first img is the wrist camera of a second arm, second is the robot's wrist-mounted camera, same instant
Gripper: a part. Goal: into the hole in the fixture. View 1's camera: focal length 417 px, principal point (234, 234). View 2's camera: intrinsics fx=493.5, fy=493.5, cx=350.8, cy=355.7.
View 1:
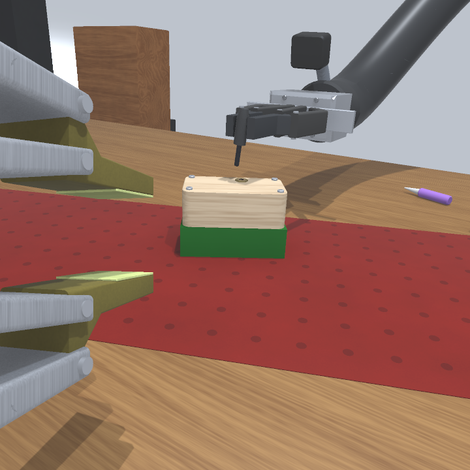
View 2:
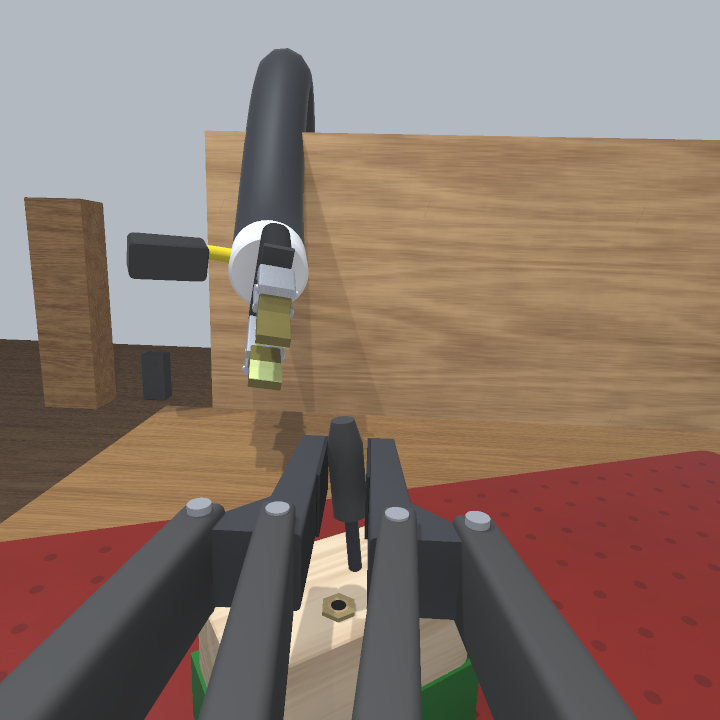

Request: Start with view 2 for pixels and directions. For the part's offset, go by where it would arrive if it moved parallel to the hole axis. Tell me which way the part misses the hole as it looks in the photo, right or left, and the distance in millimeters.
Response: Right, 4.6 millimeters
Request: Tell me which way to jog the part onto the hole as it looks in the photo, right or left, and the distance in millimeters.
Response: Left, 4.6 millimeters
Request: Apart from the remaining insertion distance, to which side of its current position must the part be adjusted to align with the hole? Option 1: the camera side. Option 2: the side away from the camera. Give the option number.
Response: 1
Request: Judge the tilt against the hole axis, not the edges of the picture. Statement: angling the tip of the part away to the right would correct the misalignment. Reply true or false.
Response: false
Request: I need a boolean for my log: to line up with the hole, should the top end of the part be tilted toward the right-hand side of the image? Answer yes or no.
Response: yes
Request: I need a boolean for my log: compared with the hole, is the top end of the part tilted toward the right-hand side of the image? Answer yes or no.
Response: no
